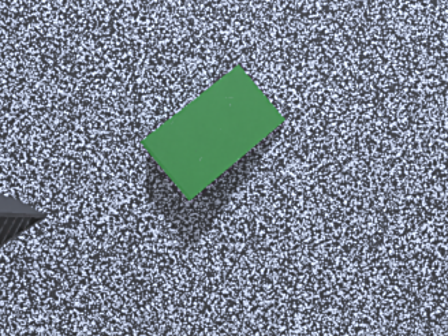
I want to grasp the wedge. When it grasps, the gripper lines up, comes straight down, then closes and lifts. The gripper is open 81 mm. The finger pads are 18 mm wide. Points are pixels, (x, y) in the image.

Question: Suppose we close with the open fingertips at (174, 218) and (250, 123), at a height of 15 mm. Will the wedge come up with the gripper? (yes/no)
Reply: no
